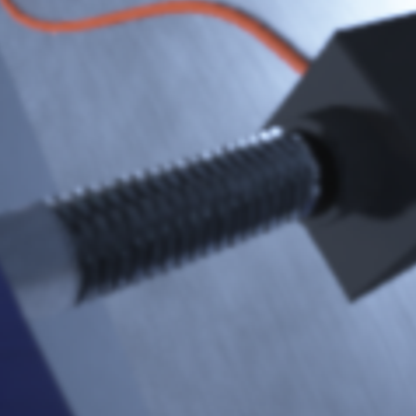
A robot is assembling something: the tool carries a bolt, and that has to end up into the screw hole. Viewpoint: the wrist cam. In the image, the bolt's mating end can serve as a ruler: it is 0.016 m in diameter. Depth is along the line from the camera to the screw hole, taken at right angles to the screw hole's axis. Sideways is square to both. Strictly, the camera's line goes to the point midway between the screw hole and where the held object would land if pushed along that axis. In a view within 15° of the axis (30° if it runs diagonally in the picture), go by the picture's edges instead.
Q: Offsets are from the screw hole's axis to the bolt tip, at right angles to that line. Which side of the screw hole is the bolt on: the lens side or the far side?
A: the lens side
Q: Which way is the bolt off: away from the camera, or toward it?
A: toward
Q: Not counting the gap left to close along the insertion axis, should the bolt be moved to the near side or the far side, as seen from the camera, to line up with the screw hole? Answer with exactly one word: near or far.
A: far
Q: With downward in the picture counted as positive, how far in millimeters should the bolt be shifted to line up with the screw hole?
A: +1 mm
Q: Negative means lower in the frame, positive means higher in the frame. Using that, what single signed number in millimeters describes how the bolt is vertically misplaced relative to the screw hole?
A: +1 mm
